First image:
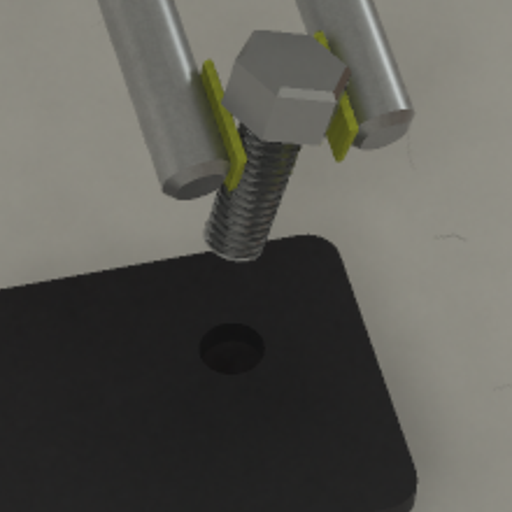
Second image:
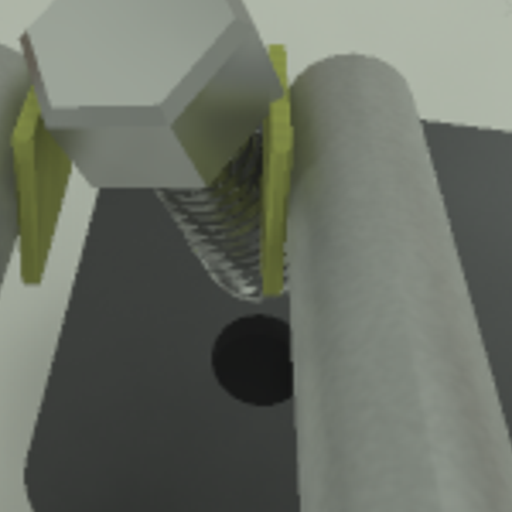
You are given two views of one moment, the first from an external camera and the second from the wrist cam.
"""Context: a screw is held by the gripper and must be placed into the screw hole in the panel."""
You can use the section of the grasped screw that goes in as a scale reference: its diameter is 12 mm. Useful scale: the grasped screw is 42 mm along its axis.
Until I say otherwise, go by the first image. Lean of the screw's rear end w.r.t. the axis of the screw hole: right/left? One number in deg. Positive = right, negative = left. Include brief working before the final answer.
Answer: Tip at (232, 242)
30 mm back along its center line: (277, 115)
If it were straight, that would be at (229, 127)
The difference has a component of 47.8 px right
At about 5.72 px/mm, that's 47.8 / 5.72 = 8.4 mm
Its rear end leans asin(8.4 / 30) = 16° that way, so its tip points left
=> 16
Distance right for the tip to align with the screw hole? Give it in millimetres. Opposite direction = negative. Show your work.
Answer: Tip at (232, 242), screw hole at (231, 348)
Gap along the axis ≈ 29.6 mm
Pushed straight in, it lands at (235, 341)
Its miss has a component of 3.6 px right
Scale that way ≈ 5.05 px/mm
Offset = 3.6 / 5.05 = 0.7 mm
=> -0.7
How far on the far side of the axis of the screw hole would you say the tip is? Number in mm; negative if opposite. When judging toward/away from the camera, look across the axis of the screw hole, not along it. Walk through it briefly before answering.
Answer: The first image: tip at (232, 242), screw hole at (231, 348)
The second image: tip at (261, 254), screw hole at (260, 359)
Let g be the gap along the axis, d the offset away from the first image's camera, and s the offset to the right in the first image
s ≈ 0.7 mm
In the first image it looks 19.8 mm out along the axis: 0.62 g + 0.79 d = 19.8
In the second image it looks 11.2 mm out along the axis: 0.43 g - 0.88 d + 0.21 s = 11.2
Solving: g = 29.5 mm, d = 1.9 mm
=> 1.9
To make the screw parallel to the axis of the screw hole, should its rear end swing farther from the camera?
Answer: no
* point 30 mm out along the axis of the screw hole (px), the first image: (229, 248)
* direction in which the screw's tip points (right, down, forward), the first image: [-0.28, 0.71, 0.65]
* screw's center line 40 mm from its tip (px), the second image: (134, 37)
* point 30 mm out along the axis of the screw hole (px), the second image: (273, 242)
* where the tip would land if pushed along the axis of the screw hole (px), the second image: (251, 369)
